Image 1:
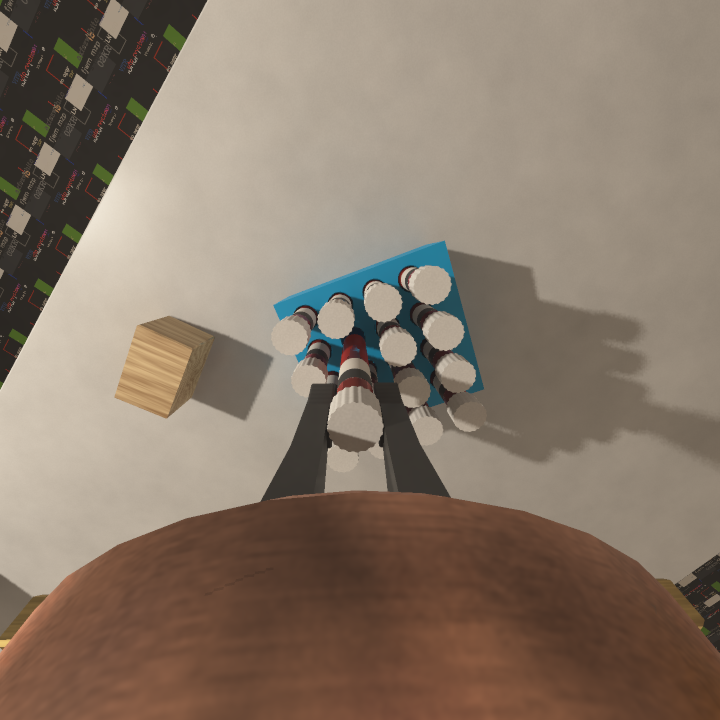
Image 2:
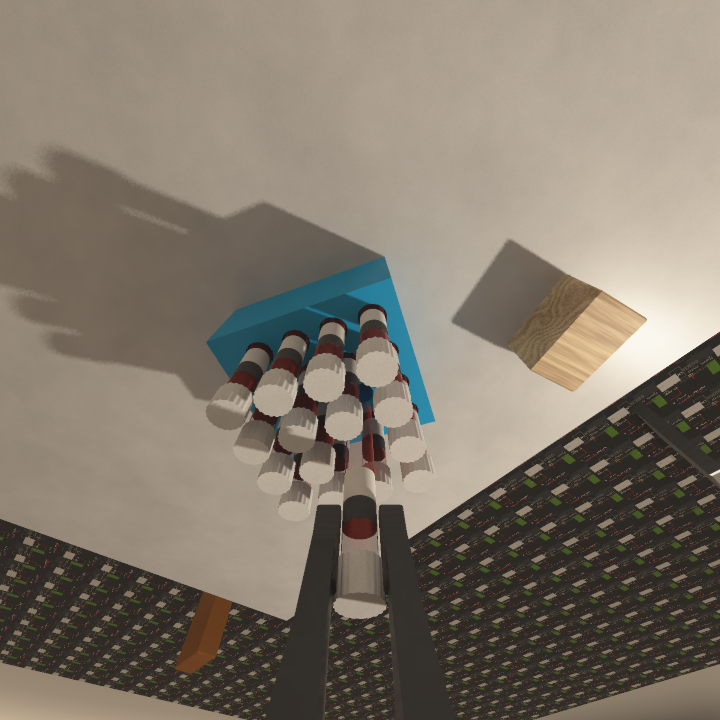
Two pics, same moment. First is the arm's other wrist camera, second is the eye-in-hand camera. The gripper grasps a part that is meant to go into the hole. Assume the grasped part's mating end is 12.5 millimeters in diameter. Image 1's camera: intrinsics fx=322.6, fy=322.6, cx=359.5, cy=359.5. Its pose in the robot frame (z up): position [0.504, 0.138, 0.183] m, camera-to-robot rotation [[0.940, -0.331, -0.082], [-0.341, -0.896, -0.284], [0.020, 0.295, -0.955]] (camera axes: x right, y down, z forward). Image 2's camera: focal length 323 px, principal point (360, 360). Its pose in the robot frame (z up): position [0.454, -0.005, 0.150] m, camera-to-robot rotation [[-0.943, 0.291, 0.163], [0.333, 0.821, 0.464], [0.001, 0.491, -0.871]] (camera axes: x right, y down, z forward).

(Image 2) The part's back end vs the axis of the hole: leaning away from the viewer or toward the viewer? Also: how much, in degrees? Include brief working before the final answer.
If it were straight, the part would be seen about 38° from end-on
It's seen about 38° from end-on
Its back end leans 38 - 38 = 0°
Answer: 0 deg
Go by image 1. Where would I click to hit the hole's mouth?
(353, 338)
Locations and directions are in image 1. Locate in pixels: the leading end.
(354, 344)
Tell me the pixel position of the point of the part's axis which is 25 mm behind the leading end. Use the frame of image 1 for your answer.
(354, 358)
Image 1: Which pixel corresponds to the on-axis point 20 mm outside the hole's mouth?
(353, 347)
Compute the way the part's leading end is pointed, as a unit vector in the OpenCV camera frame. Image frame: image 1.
[-0.02, -0.30, 0.96]
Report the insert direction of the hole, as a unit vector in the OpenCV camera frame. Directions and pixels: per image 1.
[-0.02, -0.29, 0.96]
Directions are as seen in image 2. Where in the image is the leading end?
(359, 409)
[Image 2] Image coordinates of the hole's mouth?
(360, 393)
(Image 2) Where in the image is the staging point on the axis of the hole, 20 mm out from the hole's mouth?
(360, 416)
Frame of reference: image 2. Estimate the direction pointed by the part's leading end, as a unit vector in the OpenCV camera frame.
[0.00, -0.49, 0.87]
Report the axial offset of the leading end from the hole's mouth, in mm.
14.0
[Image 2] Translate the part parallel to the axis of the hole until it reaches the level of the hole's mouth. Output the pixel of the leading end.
(359, 393)
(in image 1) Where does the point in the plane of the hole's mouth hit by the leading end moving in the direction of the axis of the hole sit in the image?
(354, 339)
